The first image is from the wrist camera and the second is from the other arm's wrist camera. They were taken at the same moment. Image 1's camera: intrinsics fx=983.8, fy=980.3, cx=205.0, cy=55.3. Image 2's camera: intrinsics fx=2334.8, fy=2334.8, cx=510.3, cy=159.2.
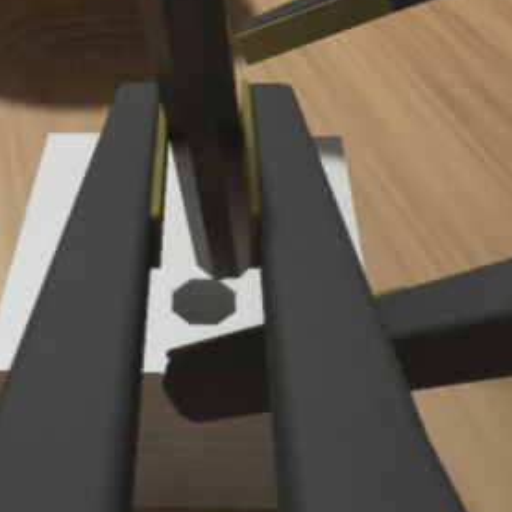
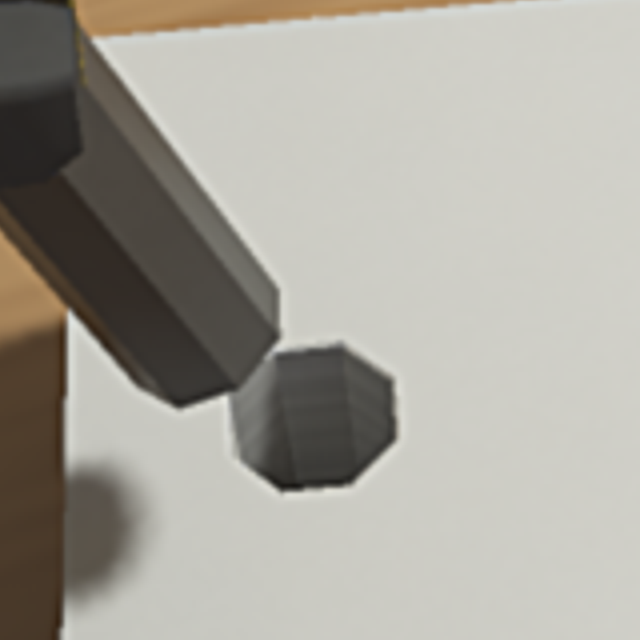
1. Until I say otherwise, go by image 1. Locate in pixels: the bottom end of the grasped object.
[225, 252]

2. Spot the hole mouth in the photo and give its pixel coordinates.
[204, 300]

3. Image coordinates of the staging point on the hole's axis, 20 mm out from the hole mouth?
[204, 194]

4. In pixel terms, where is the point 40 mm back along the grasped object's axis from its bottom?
[195, 70]

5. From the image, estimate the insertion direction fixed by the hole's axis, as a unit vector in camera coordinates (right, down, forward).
[0.00, 0.87, 0.50]

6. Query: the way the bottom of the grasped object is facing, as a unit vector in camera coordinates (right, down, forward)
[0.10, 0.64, 0.76]

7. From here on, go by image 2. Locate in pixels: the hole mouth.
[311, 415]

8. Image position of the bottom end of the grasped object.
[208, 337]

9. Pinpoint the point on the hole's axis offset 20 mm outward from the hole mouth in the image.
[277, 203]

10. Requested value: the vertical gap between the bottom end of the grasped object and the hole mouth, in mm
13.3 mm

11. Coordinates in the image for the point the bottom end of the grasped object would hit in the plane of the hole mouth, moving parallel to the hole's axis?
[236, 470]

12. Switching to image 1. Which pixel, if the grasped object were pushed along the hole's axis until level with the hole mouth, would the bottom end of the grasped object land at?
[225, 322]

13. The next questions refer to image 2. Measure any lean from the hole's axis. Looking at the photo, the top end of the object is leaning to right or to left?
left

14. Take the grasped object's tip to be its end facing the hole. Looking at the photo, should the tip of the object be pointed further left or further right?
It should be pointed further left.

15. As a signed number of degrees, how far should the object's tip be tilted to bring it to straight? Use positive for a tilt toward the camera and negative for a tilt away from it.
-8°

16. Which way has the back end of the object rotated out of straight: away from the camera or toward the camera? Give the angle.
Away from the camera, 8°

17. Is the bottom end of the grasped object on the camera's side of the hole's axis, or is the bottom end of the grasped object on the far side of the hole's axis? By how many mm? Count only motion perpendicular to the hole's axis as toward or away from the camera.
camera's side, 2.6 mm

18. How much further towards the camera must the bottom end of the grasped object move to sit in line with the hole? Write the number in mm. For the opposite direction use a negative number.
-2.6

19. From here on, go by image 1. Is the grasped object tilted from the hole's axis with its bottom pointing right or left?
right

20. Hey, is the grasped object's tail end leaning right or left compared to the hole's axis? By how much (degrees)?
left, 5°
